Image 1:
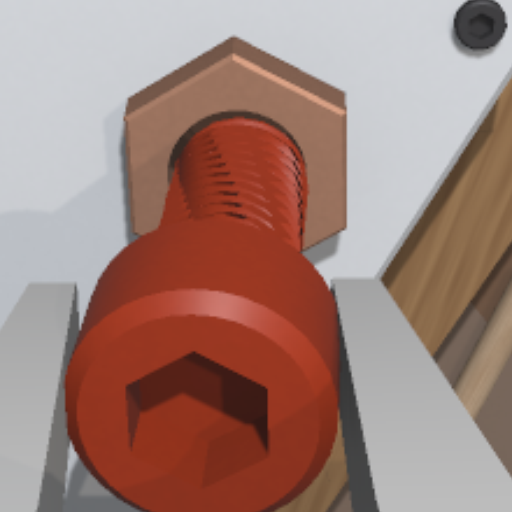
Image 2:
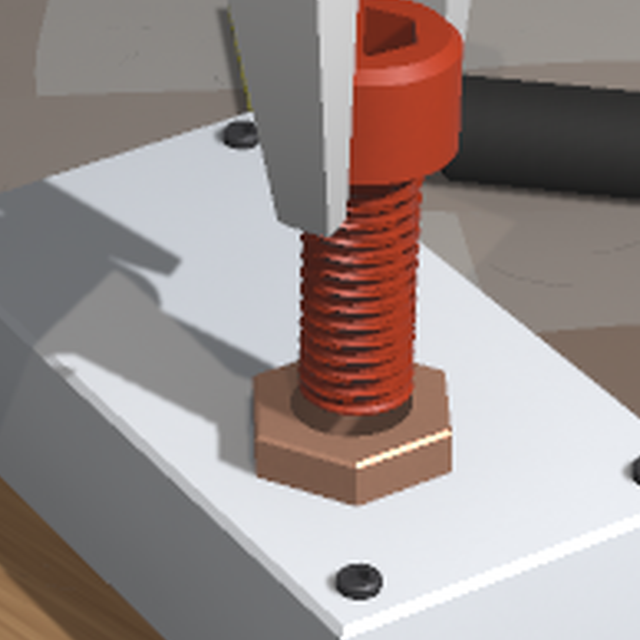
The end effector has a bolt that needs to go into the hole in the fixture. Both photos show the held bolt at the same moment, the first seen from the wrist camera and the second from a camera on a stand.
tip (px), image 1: (241, 178)
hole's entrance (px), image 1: (236, 175)
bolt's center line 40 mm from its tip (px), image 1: (197, 421)
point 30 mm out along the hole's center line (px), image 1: (228, 341)
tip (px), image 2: (355, 388)
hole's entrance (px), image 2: (351, 402)
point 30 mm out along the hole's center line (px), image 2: (351, 146)
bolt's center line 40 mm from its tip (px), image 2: (367, 31)
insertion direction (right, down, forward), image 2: [0.03, 0.83, 0.55]
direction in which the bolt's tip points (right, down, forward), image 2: [0.00, 0.86, 0.51]
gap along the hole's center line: 2.2 mm
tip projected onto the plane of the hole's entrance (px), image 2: (355, 406)
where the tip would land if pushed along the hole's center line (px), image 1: (242, 167)

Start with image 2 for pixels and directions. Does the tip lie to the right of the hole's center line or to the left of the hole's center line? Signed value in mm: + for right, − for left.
0.4

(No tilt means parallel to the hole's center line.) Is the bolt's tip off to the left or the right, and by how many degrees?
The left, 2°

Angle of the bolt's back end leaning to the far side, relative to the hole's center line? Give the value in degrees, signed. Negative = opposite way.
3

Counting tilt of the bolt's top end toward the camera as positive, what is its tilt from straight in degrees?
-3°

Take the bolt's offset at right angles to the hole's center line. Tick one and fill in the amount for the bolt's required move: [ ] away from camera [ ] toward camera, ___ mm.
Away from camera, 0.8 mm

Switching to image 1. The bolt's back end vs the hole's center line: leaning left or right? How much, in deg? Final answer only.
left, 3 degrees
